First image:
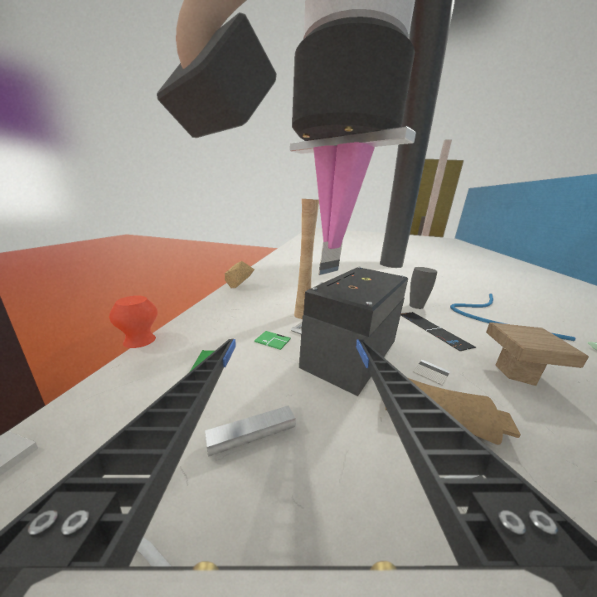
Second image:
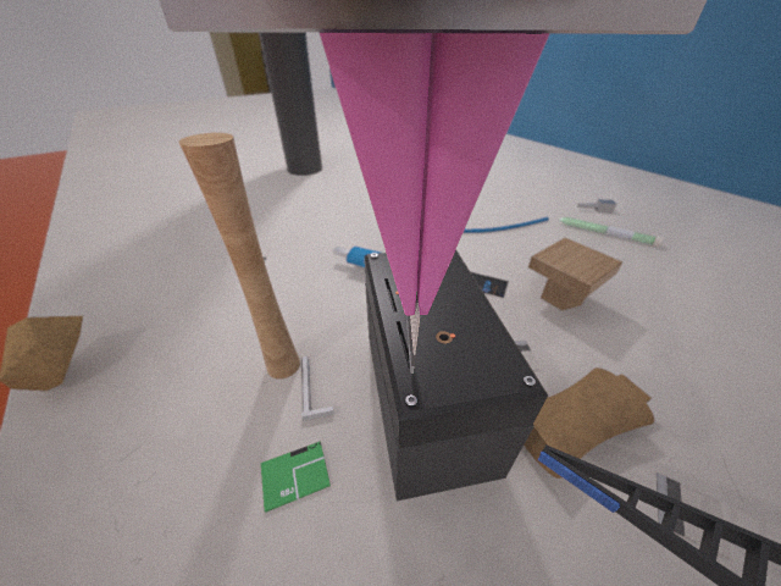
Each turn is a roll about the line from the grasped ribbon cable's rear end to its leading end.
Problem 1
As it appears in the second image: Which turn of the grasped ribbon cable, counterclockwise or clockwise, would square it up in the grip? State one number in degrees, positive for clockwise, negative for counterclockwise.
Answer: 0
